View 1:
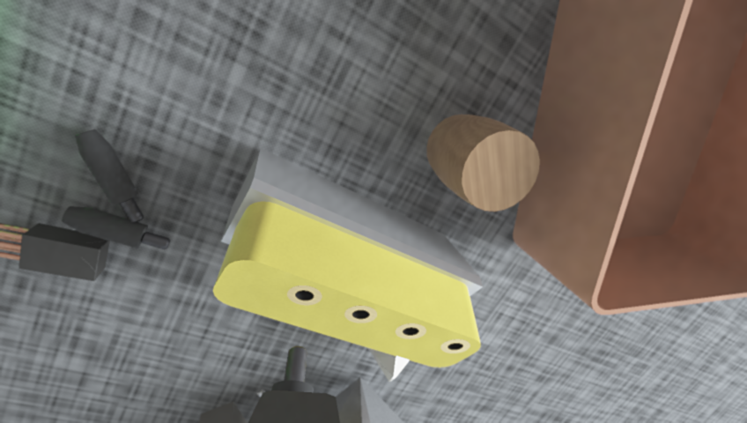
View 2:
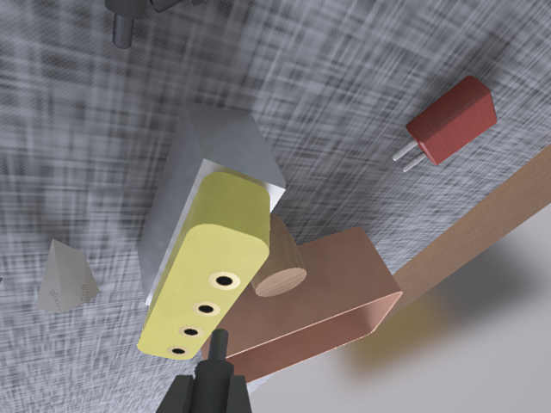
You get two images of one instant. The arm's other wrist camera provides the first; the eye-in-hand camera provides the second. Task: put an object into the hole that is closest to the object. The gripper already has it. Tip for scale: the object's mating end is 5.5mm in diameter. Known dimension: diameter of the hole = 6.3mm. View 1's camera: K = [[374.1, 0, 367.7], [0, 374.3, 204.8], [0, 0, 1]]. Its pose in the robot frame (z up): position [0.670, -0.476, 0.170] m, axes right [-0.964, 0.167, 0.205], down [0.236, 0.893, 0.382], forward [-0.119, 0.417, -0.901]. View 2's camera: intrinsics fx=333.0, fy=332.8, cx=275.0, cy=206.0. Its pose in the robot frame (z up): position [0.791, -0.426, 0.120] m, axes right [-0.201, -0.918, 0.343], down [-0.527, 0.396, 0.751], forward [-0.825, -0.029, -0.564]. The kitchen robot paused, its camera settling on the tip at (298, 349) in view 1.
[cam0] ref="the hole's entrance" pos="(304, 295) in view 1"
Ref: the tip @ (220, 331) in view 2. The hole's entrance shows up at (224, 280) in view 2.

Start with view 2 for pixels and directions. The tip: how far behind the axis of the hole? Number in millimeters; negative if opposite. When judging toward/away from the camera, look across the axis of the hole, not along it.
0.4
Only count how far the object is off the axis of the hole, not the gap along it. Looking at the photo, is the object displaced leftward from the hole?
No
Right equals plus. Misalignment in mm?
1.0 mm
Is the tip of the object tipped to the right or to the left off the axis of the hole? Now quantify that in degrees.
0.0°
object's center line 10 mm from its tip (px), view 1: (293, 384)
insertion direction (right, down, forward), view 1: [0.00, -0.68, 0.74]
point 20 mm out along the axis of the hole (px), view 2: (216, 334)
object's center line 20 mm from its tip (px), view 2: (211, 400)
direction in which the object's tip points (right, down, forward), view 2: [0.01, -0.68, 0.73]
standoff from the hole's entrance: 18.6 mm
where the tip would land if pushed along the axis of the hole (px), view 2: (227, 281)
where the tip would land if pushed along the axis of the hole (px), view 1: (306, 294)
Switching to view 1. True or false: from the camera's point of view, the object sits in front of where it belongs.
True
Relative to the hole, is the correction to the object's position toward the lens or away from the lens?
Away from the lens
